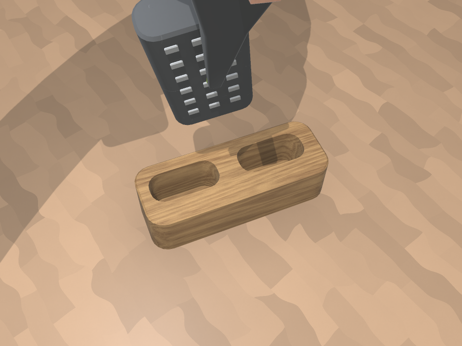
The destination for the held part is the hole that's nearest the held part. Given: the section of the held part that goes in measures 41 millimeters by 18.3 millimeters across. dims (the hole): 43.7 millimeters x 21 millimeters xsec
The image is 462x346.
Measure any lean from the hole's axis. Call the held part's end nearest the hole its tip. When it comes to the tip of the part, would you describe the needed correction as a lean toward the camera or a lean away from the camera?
Toward

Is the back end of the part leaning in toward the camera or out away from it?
toward

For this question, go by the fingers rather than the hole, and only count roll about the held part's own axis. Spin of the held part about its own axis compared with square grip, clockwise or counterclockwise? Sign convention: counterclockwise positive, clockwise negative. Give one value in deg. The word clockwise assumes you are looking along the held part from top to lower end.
-2

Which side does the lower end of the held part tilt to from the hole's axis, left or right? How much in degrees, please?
6° right

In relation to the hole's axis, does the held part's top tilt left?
yes

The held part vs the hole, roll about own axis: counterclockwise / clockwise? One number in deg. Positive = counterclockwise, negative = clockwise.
-6

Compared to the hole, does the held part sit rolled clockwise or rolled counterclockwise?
clockwise
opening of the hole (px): (184, 180)
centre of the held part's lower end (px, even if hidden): (212, 101)
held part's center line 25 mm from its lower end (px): (207, 80)
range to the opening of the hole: 32.7 cm
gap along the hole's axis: 69.6 mm
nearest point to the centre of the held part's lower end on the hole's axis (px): (175, 103)
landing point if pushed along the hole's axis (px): (214, 179)
